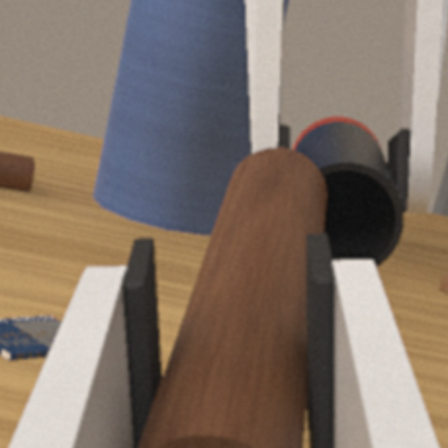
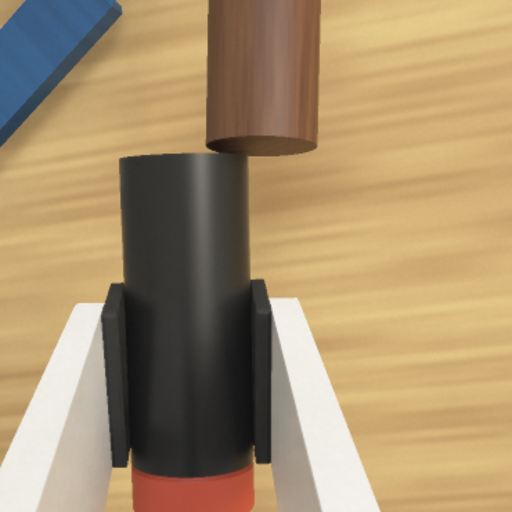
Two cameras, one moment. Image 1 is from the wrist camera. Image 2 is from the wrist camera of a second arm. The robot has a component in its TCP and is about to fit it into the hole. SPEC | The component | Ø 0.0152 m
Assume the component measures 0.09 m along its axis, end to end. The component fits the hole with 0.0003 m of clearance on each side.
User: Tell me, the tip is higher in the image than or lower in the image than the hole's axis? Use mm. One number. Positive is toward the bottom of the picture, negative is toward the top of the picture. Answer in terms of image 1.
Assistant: -4

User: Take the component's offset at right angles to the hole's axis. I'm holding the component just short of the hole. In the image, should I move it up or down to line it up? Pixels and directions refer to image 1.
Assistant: down

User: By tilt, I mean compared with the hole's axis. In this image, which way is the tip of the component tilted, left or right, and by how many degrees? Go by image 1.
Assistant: Right, 3 degrees

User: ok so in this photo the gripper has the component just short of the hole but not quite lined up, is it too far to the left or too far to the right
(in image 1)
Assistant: too far to the left

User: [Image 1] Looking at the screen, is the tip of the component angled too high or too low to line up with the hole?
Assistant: Too high
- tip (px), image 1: (277, 195)
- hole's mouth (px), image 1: (345, 220)
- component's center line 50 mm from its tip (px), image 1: (249, 325)
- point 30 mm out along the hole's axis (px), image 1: (353, 270)
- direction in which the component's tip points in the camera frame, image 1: [0.09, -0.41, 0.91]
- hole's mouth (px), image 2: (183, 157)
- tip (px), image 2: (261, 146)
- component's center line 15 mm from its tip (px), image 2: (263, 34)
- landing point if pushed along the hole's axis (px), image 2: (261, 153)
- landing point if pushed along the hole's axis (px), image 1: (277, 194)

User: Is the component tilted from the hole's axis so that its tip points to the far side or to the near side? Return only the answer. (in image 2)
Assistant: near side

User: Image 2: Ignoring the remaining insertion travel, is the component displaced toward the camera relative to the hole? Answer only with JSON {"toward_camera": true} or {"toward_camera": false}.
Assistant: {"toward_camera": true}

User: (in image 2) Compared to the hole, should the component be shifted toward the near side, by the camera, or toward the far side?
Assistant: Toward the far side, 4 mm.
